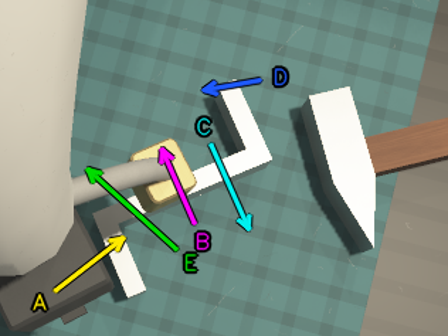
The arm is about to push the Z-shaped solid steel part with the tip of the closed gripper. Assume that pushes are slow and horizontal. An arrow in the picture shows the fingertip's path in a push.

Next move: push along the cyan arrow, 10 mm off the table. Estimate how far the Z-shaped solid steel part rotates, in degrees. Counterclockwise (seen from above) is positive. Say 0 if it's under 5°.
-34
